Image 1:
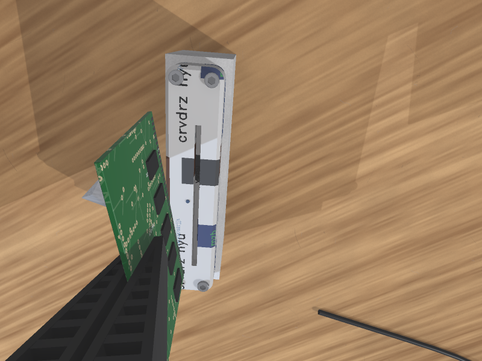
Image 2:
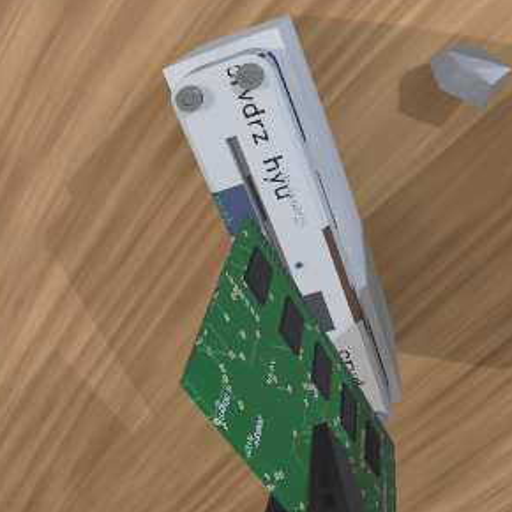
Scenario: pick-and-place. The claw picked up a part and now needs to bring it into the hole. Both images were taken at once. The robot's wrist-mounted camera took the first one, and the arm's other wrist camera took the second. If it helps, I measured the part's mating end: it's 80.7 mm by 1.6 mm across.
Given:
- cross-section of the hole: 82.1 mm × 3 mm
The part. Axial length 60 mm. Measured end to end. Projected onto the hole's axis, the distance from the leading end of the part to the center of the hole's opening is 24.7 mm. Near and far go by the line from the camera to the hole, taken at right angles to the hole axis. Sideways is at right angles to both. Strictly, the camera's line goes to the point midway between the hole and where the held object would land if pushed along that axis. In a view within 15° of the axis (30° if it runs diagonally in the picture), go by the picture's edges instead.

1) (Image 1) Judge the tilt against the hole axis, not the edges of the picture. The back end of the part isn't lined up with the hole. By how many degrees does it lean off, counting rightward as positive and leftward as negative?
+3°
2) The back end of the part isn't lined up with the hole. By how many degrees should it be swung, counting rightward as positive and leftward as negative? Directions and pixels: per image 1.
-3°
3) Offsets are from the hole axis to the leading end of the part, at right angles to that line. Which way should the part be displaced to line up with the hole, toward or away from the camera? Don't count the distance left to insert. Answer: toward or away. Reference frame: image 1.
away
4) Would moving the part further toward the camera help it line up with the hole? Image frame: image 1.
No
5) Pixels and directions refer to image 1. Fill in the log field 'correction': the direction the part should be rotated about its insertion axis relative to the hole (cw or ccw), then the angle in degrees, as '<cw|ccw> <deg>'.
cw 10
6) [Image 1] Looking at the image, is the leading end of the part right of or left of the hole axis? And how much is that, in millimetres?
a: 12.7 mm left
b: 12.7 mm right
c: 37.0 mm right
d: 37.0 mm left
a
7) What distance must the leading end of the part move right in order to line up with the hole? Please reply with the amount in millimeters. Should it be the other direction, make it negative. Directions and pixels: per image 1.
12.7
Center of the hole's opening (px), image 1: (195, 201)
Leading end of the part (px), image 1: (167, 201)
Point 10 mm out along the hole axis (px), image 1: (193, 210)
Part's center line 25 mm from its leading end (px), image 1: (157, 230)
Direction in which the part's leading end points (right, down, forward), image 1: [-0.04, -0.39, 0.92]
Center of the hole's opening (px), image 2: (284, 269)
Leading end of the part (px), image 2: (329, 342)
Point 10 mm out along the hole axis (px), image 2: (282, 286)
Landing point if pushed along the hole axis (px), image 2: (329, 294)
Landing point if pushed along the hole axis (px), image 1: (177, 179)
